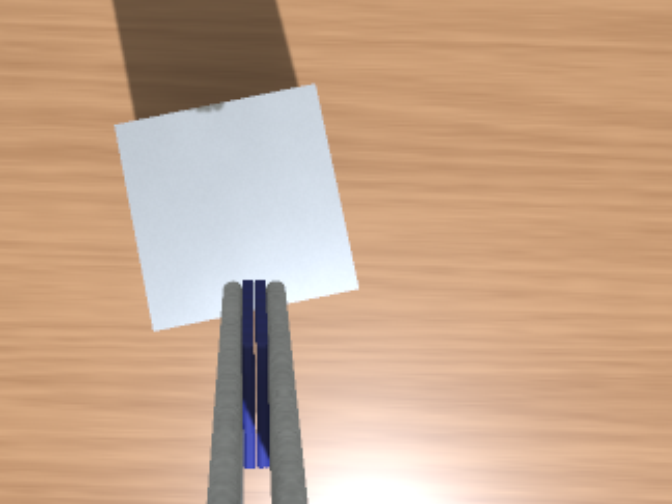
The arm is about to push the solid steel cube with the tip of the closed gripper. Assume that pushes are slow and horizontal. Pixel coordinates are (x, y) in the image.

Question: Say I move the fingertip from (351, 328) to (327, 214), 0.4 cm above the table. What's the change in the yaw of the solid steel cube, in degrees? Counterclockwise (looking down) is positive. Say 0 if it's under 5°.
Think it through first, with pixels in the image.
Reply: In the image, it goes mostly up.
The center of mass is at (237, 193). Projected to the push's height, it's at (239, 185).
The push's line passes right of the center of mass.
Pushing up, right of the center of mass, turns it counterclockwise.
Answer: 23
